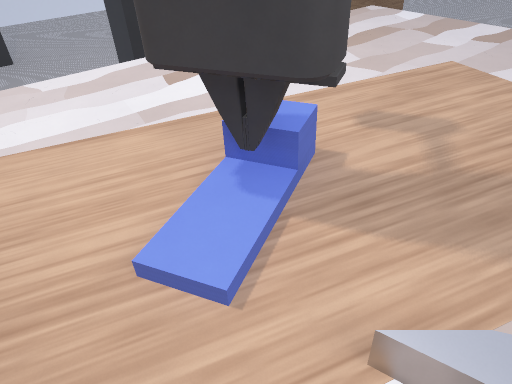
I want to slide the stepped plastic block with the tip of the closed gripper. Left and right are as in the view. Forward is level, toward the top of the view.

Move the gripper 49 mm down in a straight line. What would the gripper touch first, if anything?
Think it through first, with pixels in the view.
Path of the gripper's tip: (249, 147) to (253, 207)
Height above the table: 34 mm to -15 mm
After 22 mm, a finger hits the stepped plastic block at (249, 179).
Answer: The stepped plastic block
